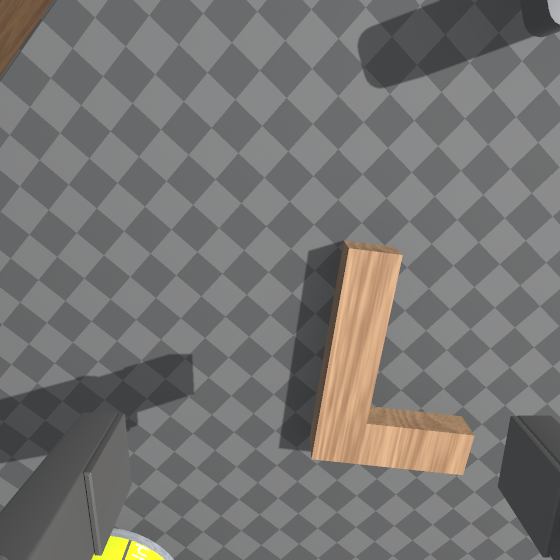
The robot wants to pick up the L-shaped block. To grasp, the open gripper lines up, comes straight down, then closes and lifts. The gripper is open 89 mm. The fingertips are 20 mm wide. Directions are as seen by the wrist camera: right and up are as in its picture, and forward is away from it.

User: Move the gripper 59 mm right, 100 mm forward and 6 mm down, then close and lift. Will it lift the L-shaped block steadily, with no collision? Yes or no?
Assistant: No
